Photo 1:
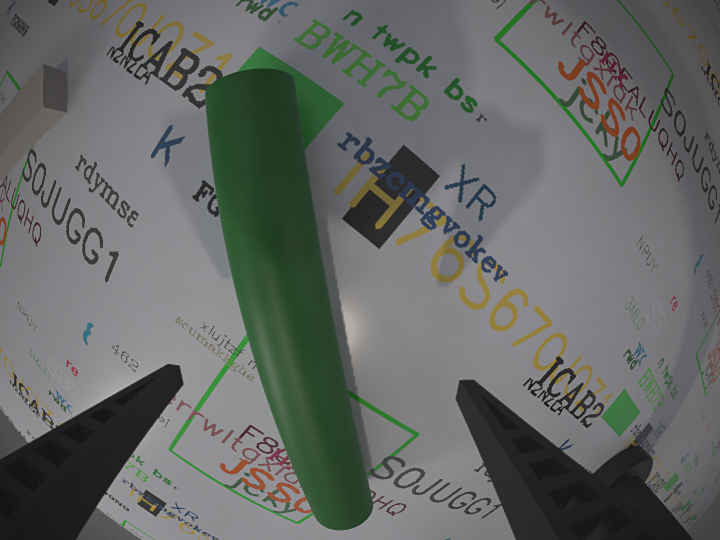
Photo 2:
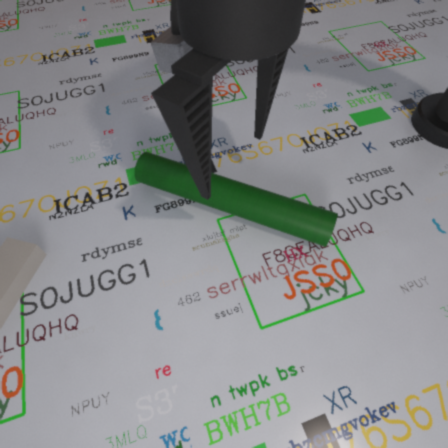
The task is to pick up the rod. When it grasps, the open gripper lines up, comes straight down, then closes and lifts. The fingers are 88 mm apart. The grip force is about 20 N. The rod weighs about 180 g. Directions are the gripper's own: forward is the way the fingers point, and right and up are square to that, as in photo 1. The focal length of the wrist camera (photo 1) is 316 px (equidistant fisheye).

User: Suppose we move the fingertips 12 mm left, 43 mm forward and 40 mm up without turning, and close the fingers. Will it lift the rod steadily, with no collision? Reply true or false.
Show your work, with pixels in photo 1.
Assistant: Open fingertips: (197, 236) and (407, 241)
Their height above the table: 9 mm
Way in: clear.
The fingers overlap it by 26 mm from their tips.
Width at the pads: 36 mm
Once gripped, the pads press on it about 10° from head-on.
Weight: about 180 g
Center of mass: (296, 351), 46 mm horizontally from the middle of where it's gripped
The pads can hold that.
Answer: true

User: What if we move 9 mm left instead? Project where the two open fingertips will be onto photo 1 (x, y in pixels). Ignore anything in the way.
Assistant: (161, 371) and (431, 390)

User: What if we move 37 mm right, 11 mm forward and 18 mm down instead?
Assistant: (298, 412) and (527, 405)

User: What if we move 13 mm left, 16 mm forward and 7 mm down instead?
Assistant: (175, 365) and (407, 382)

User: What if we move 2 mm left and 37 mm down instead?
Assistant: (199, 454) and (434, 469)

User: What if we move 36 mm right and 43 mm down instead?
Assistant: (296, 480) and (518, 467)

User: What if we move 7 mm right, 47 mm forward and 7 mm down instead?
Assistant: (245, 338) and (439, 345)

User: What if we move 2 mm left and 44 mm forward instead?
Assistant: (222, 325) and (421, 334)

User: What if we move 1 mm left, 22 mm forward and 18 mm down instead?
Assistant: (211, 384) and (429, 396)
